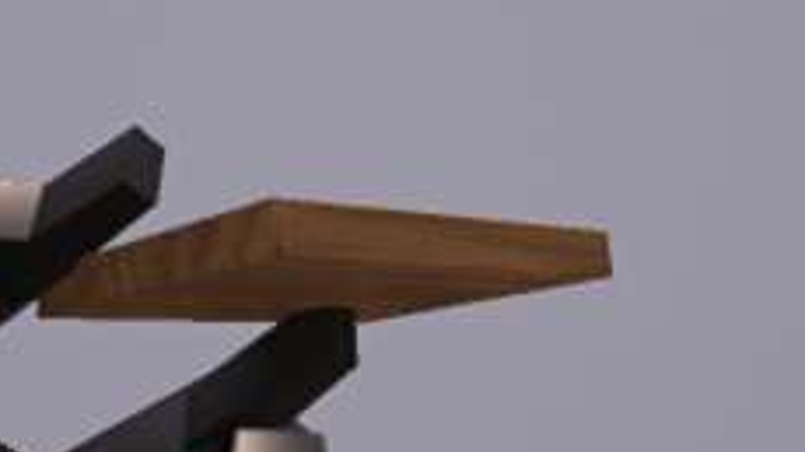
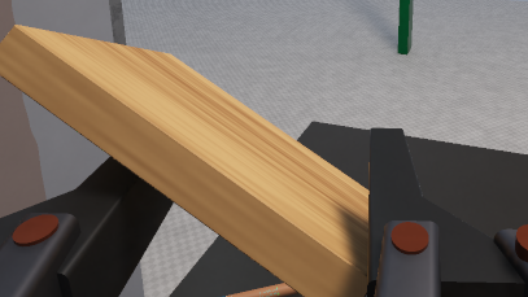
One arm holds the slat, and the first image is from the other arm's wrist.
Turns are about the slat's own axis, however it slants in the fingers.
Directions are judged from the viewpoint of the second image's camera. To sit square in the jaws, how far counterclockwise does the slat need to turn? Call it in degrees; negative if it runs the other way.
32
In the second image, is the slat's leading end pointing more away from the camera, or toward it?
away
